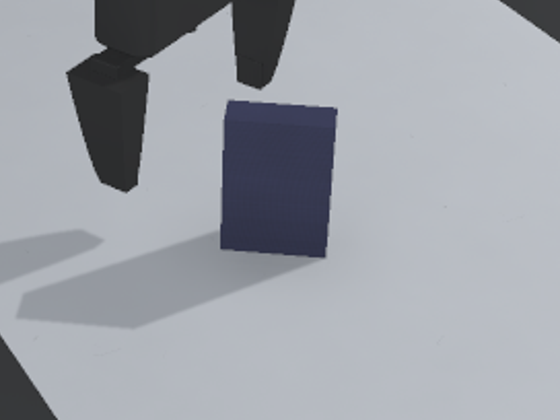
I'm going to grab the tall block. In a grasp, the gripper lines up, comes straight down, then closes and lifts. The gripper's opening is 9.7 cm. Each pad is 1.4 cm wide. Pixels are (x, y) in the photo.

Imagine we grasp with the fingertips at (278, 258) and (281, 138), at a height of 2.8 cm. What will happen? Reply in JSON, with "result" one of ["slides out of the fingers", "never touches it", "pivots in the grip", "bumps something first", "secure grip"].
{"result": "secure grip"}
